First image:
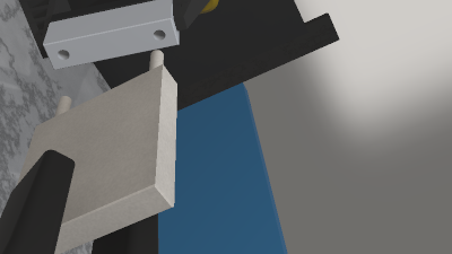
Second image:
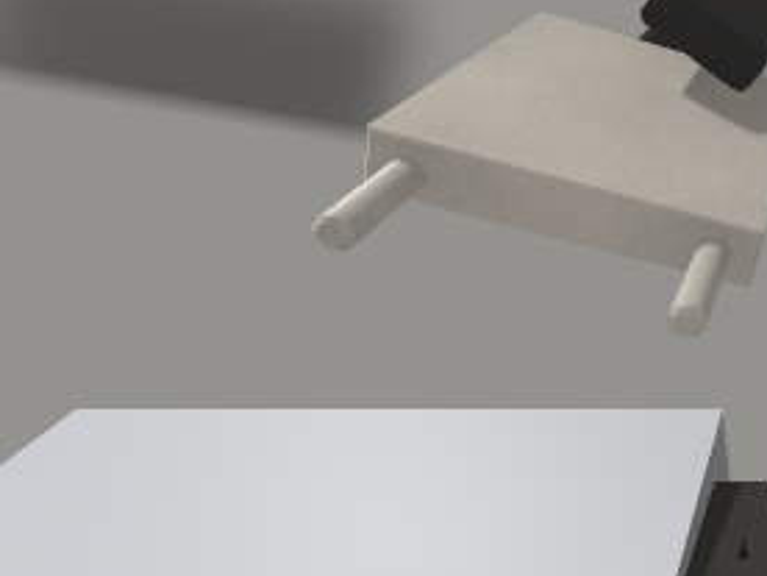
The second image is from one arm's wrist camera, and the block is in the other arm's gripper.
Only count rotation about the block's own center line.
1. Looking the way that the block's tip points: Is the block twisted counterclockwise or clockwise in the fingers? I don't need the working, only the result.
Clockwise

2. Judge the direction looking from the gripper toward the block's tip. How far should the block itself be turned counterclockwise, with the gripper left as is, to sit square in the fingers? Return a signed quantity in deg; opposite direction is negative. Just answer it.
23

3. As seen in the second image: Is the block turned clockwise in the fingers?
No

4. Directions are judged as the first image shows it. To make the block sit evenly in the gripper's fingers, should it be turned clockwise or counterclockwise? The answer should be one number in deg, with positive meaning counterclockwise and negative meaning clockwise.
23
